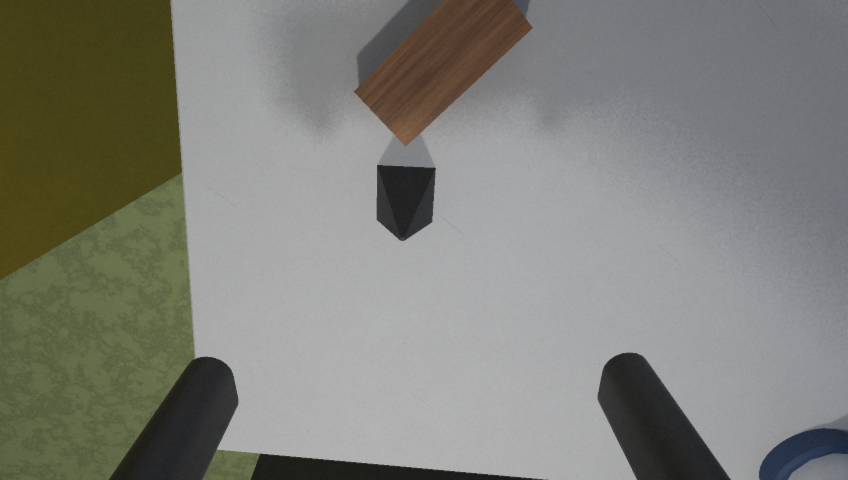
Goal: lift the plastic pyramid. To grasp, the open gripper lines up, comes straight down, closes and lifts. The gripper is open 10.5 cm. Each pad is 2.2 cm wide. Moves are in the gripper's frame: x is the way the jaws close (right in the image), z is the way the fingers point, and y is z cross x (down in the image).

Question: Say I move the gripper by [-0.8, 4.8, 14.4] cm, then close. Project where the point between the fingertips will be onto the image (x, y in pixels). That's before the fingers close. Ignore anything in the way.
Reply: [405, 284]

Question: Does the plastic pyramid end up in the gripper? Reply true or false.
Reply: false

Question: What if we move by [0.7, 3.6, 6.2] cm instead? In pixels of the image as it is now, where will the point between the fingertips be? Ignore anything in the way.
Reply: [433, 351]

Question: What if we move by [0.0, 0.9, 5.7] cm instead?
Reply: [418, 305]

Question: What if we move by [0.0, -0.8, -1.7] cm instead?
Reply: [419, 406]

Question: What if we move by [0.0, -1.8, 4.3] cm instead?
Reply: [418, 262]

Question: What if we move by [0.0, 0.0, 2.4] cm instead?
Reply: [418, 336]

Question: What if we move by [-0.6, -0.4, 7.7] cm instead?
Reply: [404, 255]

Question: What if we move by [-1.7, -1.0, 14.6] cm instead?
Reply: [388, 192]

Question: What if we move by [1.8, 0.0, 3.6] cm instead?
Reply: [468, 315]
